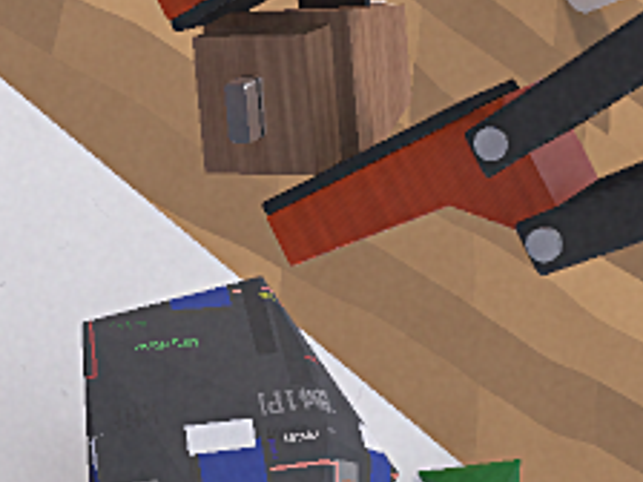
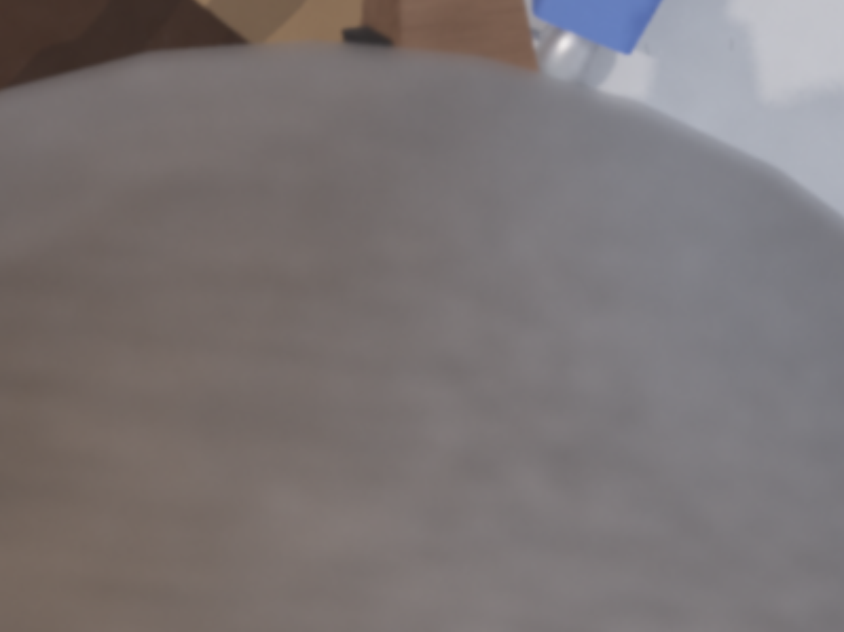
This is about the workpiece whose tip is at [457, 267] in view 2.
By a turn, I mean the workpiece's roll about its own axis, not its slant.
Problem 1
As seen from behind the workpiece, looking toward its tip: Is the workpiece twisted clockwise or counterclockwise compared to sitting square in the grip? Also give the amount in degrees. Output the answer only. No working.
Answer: 26° counterclockwise
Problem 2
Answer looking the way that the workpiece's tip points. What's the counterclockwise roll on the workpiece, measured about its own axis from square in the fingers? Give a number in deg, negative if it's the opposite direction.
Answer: 26
